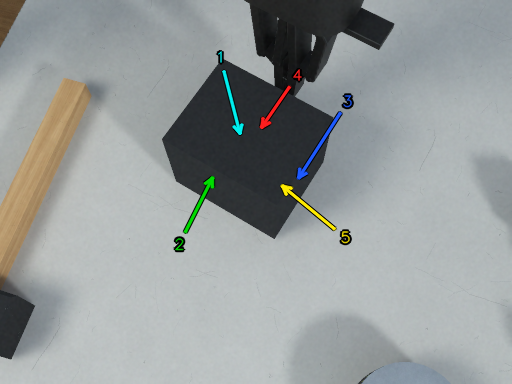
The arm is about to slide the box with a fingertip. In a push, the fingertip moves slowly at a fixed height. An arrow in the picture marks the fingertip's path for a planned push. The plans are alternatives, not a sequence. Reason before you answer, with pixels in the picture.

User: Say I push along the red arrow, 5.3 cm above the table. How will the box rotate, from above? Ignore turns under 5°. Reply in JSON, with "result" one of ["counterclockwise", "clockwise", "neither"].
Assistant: Center of mass: [249, 151]
Path: [289, 87] to [261, 127]
The line of the push goes through the center of mass.
That leaves almost no lever to turn it.
Answer: {"result": "neither"}

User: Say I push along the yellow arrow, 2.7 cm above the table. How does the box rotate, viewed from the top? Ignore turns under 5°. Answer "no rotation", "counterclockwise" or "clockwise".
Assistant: Center of mass: [249, 151]
Path: [334, 228] to [282, 186]
The line of the push goes through the center of mass.
That leaves almost no lever to turn it.
Answer: no rotation
